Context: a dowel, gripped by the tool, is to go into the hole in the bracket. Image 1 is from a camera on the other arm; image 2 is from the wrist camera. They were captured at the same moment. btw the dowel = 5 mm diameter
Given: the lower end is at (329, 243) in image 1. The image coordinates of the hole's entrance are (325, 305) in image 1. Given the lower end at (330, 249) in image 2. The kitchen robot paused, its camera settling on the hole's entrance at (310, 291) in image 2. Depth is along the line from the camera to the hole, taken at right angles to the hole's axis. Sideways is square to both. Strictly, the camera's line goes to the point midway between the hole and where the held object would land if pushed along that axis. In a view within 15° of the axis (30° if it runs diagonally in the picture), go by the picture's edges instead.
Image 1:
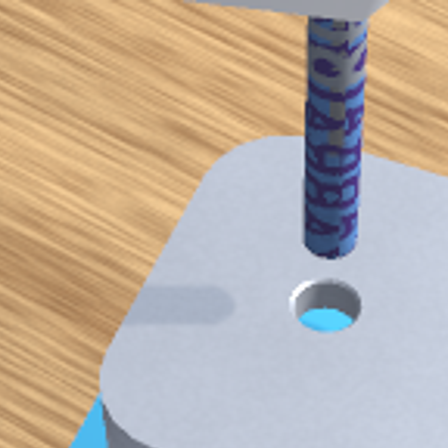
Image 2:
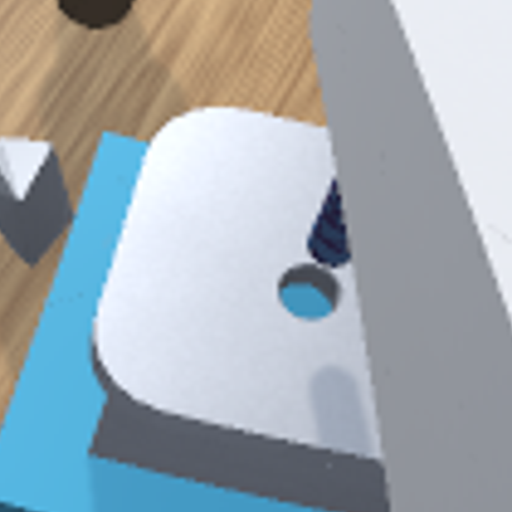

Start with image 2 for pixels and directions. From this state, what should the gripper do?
It's lined up and straight, so push it straight in.
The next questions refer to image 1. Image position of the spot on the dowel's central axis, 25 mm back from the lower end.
(337, 30)
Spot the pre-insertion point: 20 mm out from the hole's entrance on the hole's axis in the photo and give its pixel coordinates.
(330, 150)
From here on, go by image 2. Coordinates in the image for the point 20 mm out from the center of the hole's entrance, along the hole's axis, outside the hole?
(359, 187)
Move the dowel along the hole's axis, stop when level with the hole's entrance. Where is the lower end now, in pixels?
(310, 290)
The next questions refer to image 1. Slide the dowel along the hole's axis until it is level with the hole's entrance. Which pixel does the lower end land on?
(327, 305)
